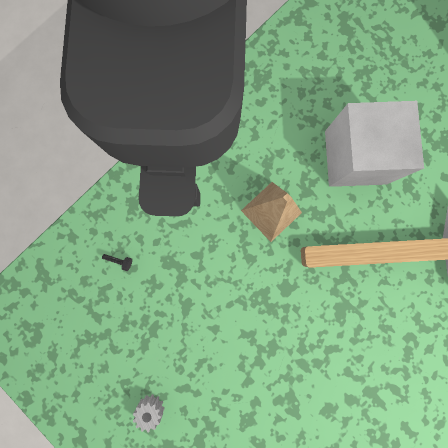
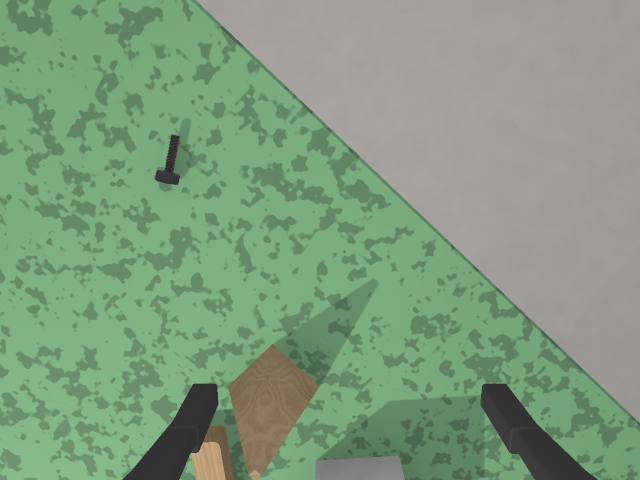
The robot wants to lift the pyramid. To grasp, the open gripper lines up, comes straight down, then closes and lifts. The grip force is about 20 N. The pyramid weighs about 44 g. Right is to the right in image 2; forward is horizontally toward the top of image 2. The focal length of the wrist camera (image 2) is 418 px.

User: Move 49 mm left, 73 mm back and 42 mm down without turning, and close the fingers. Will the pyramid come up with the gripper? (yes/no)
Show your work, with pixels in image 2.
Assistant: Open fingertips: (155, 467) and (351, 468)
Their height above the table: 81 mm
Way in: clear.
The fingers overlap it by 4 mm from their tips.
Width at the pads: 9 mm
Once gripped, the pads press on it about 20° from head-on.
Weight: about 44 g
Center of mass: (269, 405), 0 mm horizontally from the middle of where it's gripped
The pads can hold that.
Answer: yes
